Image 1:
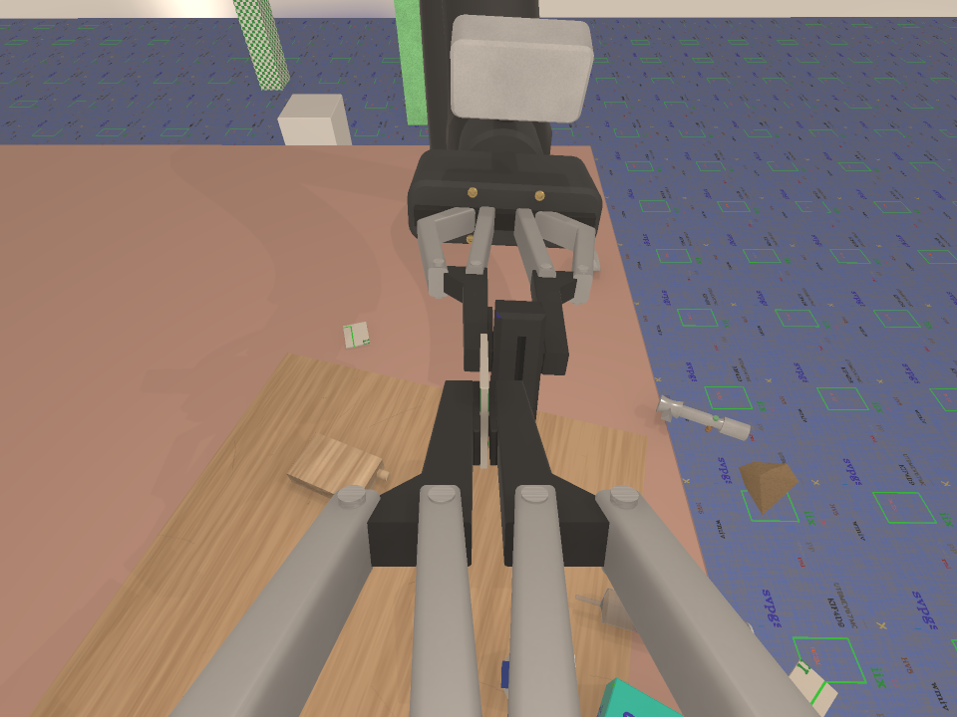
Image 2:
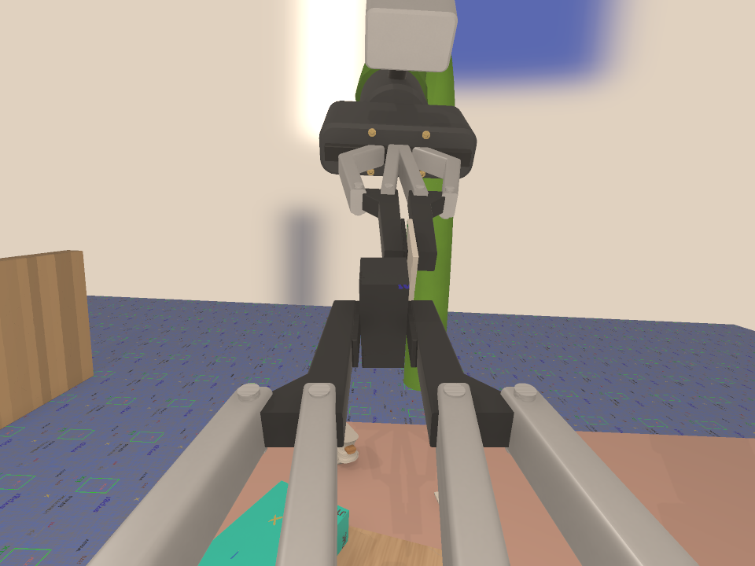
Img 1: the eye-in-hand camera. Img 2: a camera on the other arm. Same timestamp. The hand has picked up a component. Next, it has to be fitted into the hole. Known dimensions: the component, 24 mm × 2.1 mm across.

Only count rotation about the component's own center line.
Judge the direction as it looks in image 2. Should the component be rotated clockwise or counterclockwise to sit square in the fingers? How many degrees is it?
0 degrees

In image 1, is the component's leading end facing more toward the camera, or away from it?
away
